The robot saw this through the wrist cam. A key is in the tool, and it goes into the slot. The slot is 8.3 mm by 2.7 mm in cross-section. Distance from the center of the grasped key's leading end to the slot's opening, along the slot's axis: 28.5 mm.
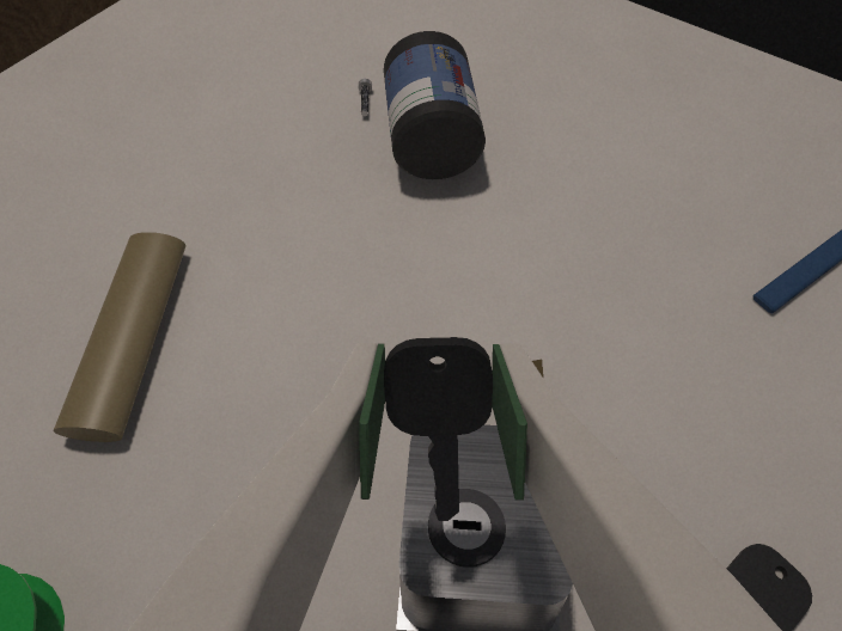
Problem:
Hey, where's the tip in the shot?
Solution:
(443, 517)

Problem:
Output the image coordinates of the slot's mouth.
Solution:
(466, 525)

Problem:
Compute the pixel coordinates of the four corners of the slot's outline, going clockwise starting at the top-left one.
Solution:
(452, 519), (481, 521), (481, 530), (452, 528)

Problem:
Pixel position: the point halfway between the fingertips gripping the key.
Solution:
(438, 372)

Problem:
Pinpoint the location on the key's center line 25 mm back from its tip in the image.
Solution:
(440, 437)

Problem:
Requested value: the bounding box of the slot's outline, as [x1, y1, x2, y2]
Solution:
[452, 519, 481, 530]

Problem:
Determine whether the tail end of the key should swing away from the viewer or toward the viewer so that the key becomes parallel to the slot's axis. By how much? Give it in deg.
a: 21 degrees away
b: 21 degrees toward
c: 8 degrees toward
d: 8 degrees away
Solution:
b

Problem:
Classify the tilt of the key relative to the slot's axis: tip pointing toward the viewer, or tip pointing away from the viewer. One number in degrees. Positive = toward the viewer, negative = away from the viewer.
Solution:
21

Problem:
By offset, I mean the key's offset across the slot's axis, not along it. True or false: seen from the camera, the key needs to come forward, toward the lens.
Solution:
False

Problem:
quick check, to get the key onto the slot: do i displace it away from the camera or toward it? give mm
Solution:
away from the camera, 10.9 mm

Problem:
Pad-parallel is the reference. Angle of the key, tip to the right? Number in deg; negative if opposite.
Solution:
3

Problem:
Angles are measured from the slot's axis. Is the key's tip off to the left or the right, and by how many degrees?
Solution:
The right, 5°

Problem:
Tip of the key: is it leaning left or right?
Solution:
Right.

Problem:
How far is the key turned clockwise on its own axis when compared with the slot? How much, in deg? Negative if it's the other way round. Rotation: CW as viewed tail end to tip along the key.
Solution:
-4
